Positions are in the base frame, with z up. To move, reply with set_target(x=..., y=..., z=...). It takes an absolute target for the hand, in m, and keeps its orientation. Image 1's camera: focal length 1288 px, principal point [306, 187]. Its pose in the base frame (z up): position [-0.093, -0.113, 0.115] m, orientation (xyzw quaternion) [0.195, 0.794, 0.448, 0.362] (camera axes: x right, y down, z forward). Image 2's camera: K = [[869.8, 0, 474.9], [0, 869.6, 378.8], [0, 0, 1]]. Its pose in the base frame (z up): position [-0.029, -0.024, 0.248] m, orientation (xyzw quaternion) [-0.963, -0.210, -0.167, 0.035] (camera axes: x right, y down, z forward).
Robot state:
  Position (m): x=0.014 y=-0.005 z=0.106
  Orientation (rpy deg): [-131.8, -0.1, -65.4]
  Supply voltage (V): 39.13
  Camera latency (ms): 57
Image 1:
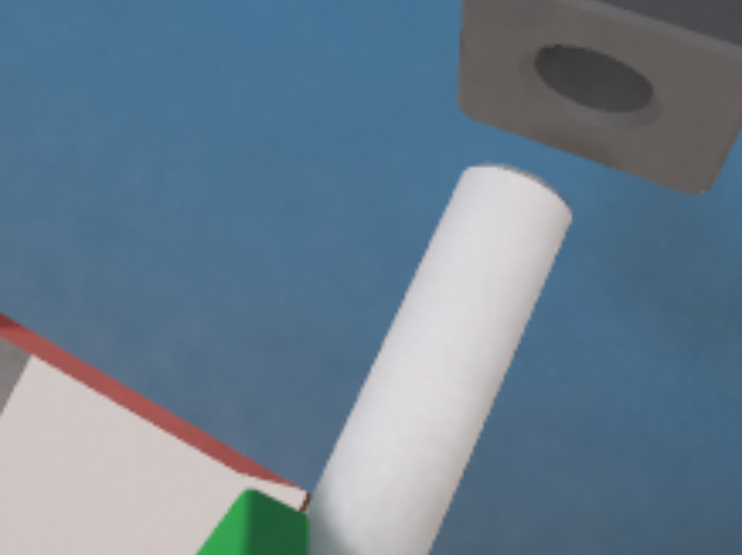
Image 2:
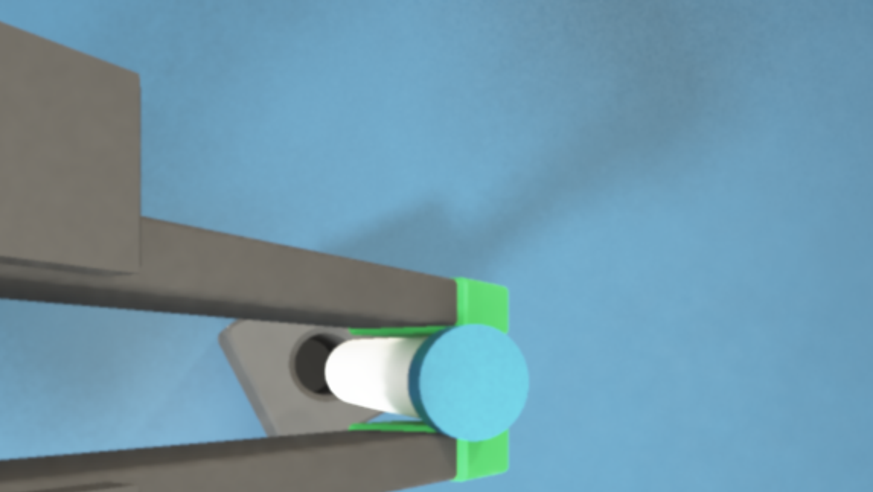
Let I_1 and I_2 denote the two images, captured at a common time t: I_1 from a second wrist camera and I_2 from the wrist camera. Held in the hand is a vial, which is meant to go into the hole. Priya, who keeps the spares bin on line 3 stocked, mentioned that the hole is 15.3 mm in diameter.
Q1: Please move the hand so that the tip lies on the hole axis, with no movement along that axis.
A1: set_target(x=0.010, y=-0.005, z=0.106)

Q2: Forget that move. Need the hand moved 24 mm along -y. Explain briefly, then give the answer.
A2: Now at x=0.014 y=-0.005 z=0.106
Move by x=0.000 y=-0.024 z=0.000
x: 0.014 + 0.000 = 0.014
y: -0.005 - 0.024 = -0.029
z: 0.106 + 0.000 = 0.106
Answer: set_target(x=0.014, y=-0.029, z=0.106)
